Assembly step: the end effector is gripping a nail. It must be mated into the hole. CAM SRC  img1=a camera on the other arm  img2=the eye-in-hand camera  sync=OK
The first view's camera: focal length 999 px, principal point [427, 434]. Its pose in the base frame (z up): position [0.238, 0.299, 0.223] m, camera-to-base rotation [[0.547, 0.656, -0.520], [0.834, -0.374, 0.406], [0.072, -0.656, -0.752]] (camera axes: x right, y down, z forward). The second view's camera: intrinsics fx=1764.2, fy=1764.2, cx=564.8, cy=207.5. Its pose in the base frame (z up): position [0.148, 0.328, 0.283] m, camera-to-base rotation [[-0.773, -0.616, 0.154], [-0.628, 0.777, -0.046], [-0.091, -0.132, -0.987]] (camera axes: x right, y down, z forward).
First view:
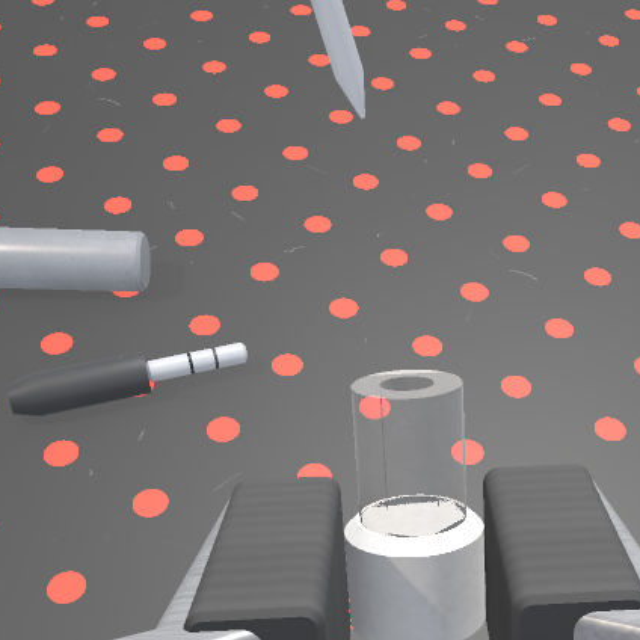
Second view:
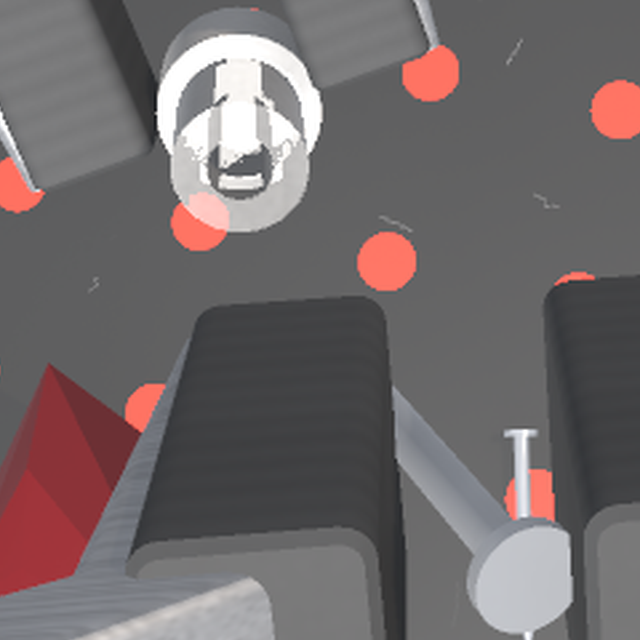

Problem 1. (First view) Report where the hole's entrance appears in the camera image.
[406, 383]
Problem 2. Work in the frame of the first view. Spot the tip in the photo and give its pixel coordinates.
[363, 118]
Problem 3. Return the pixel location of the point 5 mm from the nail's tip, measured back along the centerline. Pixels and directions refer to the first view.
[344, 57]
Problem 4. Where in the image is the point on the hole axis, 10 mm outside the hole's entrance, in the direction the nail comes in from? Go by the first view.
[401, 269]
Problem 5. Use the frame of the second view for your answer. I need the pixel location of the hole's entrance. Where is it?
[240, 168]
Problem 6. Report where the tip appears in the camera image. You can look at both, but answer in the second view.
[297, 308]
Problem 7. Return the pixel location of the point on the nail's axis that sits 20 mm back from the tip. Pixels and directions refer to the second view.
[416, 447]
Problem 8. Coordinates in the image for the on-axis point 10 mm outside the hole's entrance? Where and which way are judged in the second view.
[240, 215]
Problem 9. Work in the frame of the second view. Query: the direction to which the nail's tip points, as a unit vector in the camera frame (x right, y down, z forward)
[-0.43, -0.31, 0.85]
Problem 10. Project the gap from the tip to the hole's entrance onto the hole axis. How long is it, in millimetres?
22 mm
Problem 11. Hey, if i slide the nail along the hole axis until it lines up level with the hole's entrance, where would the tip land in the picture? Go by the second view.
[287, 188]
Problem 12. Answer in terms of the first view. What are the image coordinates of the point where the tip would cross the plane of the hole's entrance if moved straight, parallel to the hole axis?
[378, 377]
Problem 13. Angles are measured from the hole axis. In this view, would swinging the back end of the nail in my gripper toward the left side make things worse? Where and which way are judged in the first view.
Yes
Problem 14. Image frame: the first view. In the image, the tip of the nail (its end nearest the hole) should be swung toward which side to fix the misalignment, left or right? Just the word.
left
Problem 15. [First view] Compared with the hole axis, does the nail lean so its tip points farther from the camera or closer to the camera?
Closer
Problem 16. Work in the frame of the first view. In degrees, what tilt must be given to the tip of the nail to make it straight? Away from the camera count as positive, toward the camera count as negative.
+5°
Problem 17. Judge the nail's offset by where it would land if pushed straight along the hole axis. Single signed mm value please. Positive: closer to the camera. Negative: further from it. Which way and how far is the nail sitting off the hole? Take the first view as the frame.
-3
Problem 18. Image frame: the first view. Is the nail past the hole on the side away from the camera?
Yes
